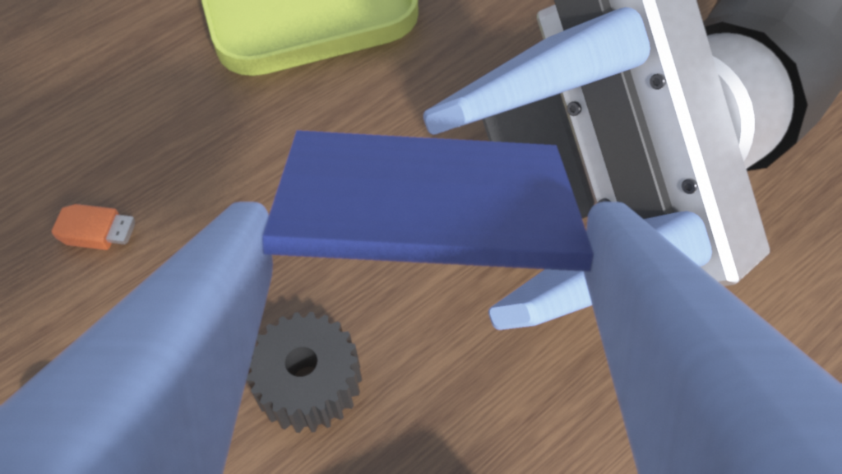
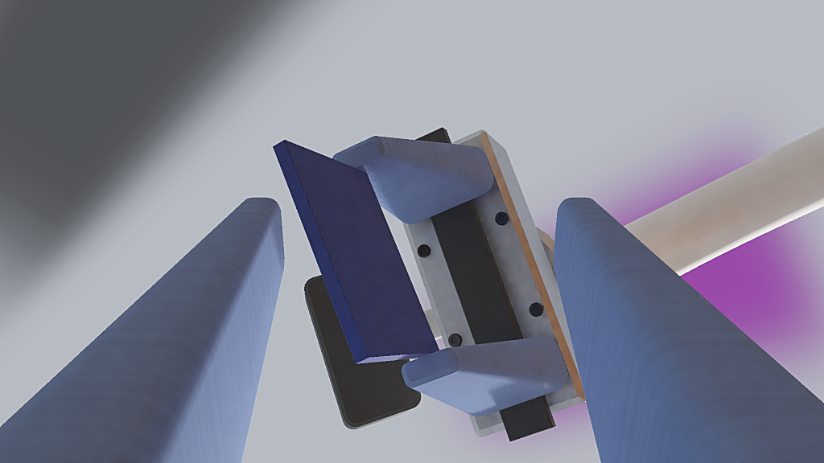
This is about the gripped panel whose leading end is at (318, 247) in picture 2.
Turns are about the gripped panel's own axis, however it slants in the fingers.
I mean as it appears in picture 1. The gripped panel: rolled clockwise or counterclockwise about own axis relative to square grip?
clockwise
